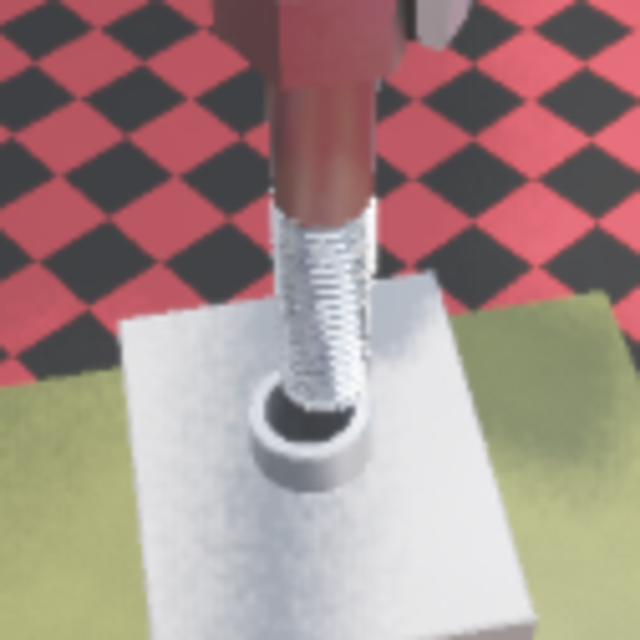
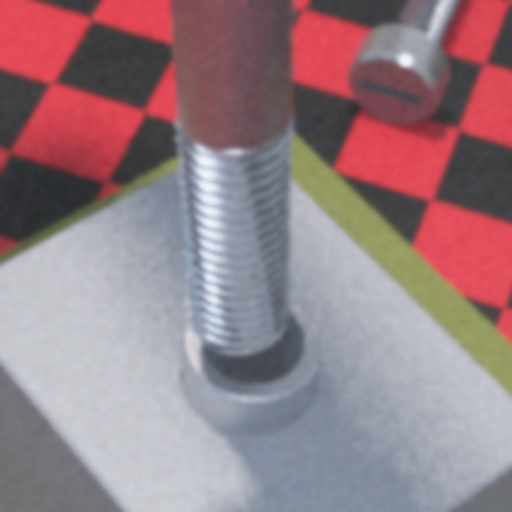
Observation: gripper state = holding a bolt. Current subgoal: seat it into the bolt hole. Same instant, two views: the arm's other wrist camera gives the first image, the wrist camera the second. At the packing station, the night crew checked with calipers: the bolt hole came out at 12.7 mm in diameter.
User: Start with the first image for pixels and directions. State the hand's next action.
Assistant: Swing the bolt's tail end 3° to the left and 2° away from the viewer, pivoting on its tip. Move the bolt 2.3 mm to the left. Then push it straight in.
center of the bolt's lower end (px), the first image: (324, 377)
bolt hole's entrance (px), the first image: (309, 407)
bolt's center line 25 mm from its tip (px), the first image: (323, 249)
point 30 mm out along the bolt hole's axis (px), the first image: (293, 253)
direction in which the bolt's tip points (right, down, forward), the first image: [-0.02, 0.60, 0.80]
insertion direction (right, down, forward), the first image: [0.03, 0.62, 0.78]
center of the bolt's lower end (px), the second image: (238, 316)
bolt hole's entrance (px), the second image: (253, 341)
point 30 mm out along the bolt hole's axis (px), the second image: (268, 178)
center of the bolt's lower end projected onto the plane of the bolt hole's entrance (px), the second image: (235, 347)
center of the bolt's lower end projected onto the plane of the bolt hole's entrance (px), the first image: (326, 407)
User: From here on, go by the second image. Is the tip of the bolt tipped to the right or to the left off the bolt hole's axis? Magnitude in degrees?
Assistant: 3° right
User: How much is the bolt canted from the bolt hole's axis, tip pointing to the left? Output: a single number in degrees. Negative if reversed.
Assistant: -3
